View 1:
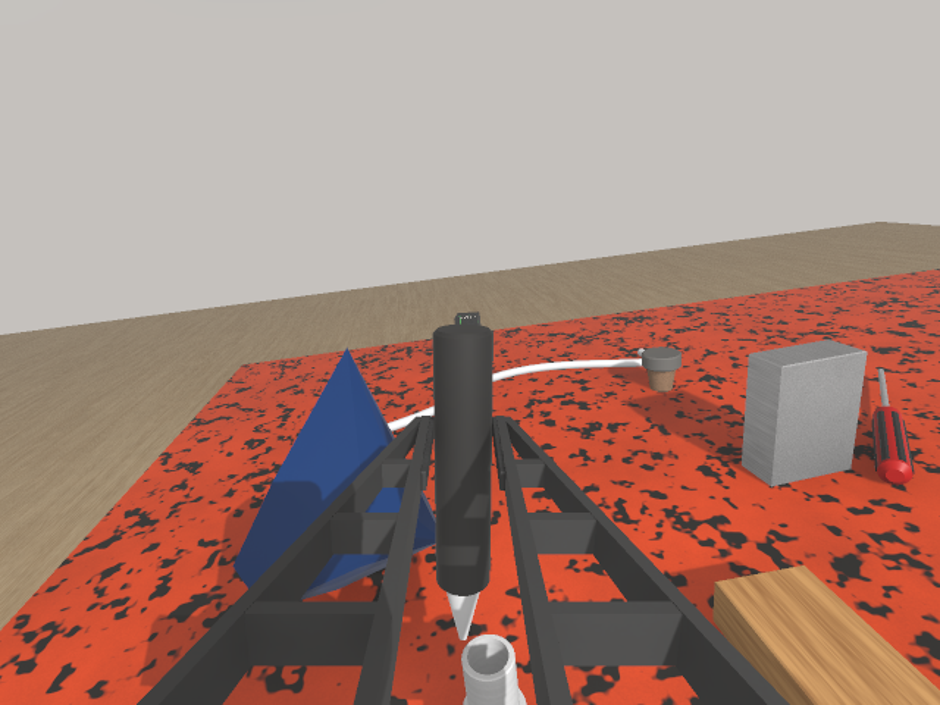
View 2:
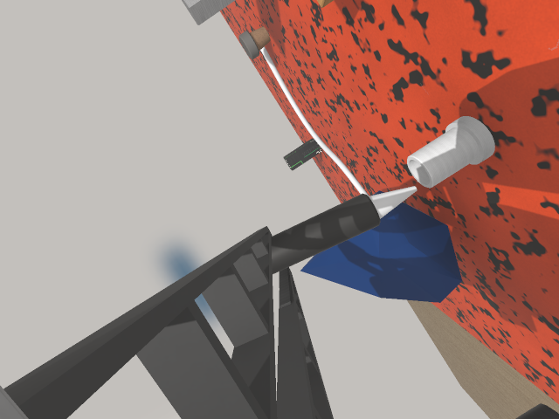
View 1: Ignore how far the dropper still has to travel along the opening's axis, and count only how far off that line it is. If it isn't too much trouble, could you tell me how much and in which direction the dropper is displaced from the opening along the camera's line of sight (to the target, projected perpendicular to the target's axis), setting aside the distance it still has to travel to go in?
5.4 mm away from the camera

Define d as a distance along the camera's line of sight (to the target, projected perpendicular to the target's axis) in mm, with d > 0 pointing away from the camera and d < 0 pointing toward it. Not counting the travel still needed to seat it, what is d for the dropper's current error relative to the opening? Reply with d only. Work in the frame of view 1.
5.4

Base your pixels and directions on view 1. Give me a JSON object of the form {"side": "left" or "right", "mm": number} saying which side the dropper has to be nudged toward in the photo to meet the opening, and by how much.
{"side": "right", "mm": 6.6}

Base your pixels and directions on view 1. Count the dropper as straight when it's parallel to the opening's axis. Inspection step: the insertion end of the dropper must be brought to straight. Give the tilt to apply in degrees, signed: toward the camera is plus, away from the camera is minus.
-4°

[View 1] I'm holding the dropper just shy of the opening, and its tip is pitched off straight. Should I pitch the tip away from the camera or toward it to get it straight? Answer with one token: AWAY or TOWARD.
AWAY

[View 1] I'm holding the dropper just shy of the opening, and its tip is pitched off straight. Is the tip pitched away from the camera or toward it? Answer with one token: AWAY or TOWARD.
TOWARD

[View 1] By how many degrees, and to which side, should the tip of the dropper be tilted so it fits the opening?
7° to the right

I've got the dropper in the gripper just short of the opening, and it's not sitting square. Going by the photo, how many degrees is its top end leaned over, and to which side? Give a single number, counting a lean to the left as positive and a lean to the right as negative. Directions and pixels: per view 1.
-7°

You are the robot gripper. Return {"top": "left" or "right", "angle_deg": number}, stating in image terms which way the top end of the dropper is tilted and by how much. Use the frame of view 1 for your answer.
{"top": "right", "angle_deg": 7}
